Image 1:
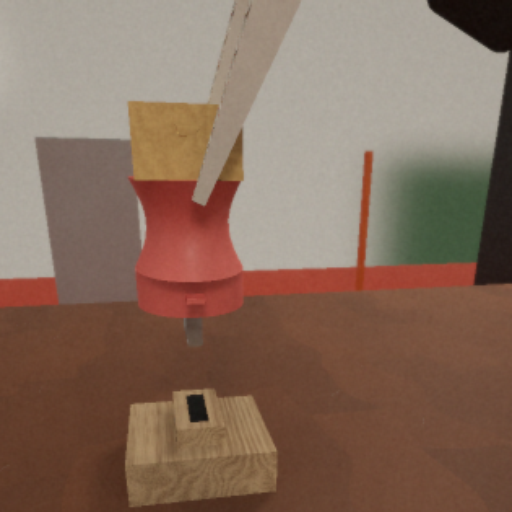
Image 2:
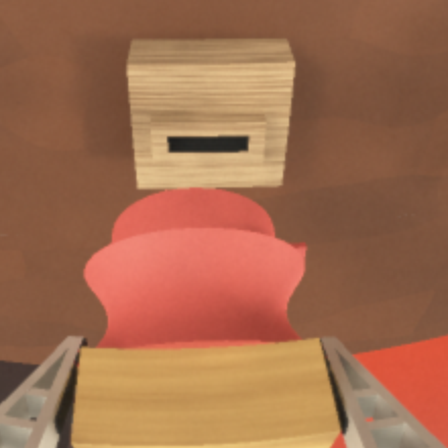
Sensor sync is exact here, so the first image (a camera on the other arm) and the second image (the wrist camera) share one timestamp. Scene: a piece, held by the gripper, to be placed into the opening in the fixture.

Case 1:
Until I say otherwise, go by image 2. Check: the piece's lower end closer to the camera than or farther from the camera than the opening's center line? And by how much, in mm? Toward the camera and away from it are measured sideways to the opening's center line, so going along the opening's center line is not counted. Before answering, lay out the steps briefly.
Image 2: tip at (191, 203), opening at (208, 144)
Image 1: tip at (192, 336), opening at (196, 407)
Let g be the gap along the axis, d the offset away from image 2's camera, and s the offset to the right in image 2
s ≈ -5.9 mm
In image 2 it looks 17.9 mm out along the axis: 0.63 g + 0.78 d + 0.02 s = 17.9
In image 1 it looks 28.8 mm out along the axis: 0.91 g - 0.03 d - 0.4 s = 28.8
Solving: g = 29.0 mm, d = -0.4 mm
Final answer: Closer, 0.4 mm

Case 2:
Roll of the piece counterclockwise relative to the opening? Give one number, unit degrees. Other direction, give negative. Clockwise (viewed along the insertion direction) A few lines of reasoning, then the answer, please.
Across its tip, its midline runs from (149, 204) to (233, 202)
Matched to the opening, that would run from (149, 204) to (233, 202)
So it's rolled about 0°
Final answer: 0

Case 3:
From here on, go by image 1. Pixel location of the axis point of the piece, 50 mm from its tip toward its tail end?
(186, 205)

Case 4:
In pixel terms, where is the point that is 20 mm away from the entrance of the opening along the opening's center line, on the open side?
(194, 361)

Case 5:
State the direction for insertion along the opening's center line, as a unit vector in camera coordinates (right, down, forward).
[-0.01, 0.93, 0.38]

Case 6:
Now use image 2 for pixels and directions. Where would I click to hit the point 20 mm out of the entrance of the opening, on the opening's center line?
(210, 183)

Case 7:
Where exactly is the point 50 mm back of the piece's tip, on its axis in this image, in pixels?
(199, 347)

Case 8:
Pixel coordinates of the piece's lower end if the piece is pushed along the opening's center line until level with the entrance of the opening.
(191, 144)

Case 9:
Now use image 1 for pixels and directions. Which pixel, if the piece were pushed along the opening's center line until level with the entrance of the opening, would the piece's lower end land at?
(196, 401)
